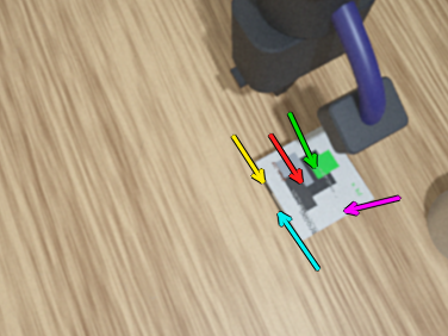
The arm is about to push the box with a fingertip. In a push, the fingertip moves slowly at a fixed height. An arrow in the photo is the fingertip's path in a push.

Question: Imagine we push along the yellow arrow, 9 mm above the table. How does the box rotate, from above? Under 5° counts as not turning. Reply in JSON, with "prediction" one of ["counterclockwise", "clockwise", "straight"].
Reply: {"prediction": "counterclockwise"}
